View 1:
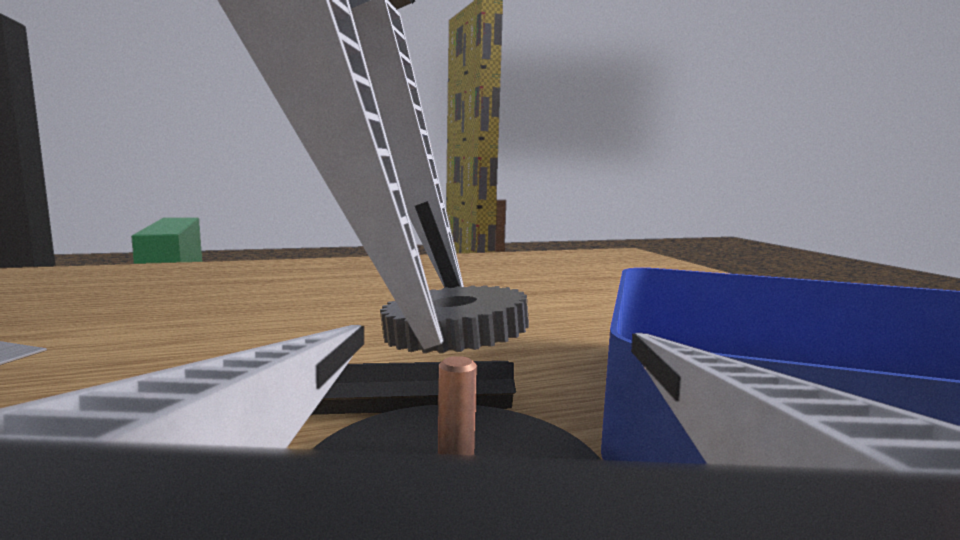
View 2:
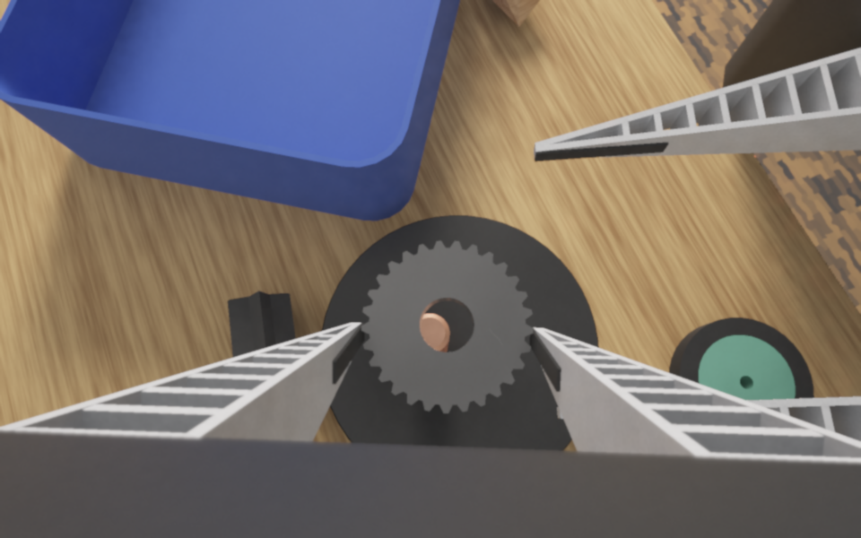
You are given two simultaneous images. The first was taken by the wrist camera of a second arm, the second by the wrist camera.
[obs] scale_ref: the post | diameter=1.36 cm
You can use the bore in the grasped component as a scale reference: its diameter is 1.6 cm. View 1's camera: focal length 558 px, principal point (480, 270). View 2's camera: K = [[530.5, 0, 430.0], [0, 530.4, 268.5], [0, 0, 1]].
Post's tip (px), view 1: (457, 361)
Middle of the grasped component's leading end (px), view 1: (456, 329)
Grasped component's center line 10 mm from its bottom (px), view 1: (453, 301)
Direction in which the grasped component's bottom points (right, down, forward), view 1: [0.09, 0.98, 0.17]
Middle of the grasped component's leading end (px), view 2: (446, 326)
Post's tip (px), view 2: (429, 332)
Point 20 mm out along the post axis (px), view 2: (428, 322)
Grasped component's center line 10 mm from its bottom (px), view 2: (446, 324)
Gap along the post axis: 13.7 mm
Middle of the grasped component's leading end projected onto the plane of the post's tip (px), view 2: (446, 332)
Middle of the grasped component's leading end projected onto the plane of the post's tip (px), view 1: (455, 366)
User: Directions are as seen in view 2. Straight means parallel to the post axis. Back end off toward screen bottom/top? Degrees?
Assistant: Toward screen bottom, 7°
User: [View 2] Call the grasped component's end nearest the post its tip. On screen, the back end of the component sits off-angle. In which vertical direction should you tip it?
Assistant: Up
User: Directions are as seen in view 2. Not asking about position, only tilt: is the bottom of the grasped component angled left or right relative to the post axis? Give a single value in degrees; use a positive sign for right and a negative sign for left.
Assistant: 1
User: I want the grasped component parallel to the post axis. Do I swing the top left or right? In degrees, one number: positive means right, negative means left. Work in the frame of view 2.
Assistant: 1
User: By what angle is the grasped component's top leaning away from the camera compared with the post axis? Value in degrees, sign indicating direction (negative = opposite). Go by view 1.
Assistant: 2
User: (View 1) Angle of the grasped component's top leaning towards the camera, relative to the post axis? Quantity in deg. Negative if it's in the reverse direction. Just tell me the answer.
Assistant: -2
